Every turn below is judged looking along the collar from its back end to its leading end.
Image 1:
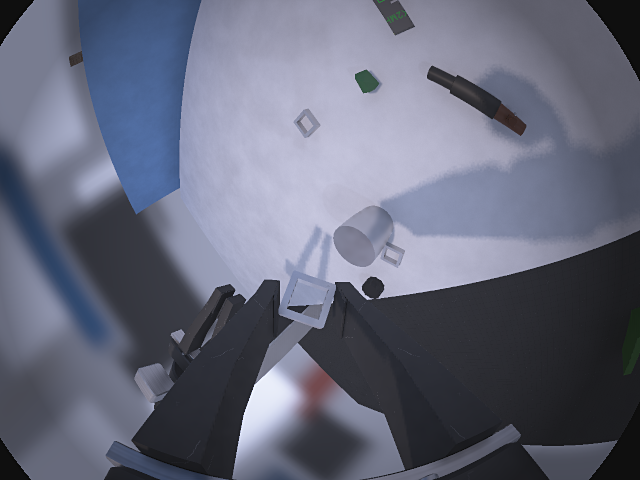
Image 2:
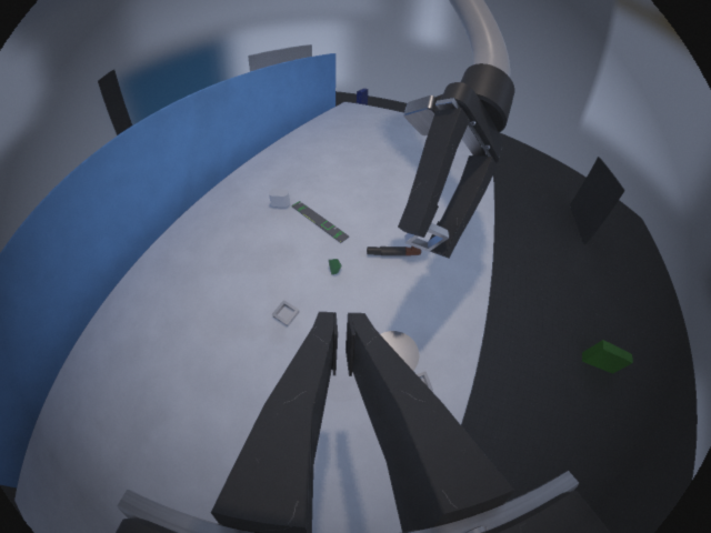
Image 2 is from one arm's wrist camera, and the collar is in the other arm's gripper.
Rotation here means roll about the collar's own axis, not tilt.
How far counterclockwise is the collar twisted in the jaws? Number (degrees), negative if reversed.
-18
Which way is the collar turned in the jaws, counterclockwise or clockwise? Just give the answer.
Clockwise
